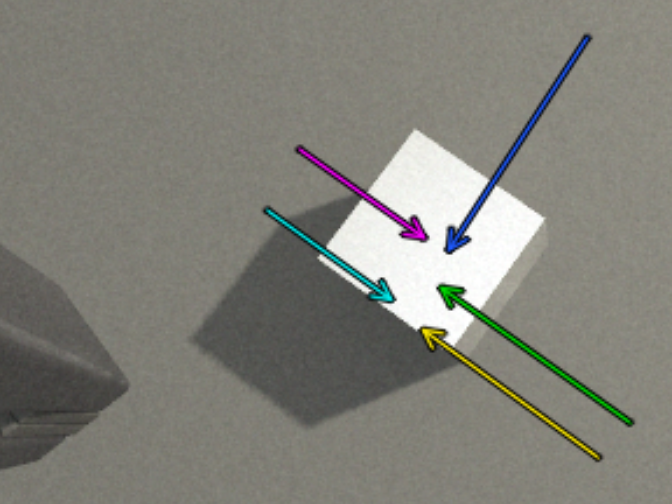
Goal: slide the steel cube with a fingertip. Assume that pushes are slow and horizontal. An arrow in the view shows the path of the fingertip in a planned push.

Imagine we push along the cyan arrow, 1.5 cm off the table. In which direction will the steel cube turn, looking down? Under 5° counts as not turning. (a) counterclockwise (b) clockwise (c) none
a
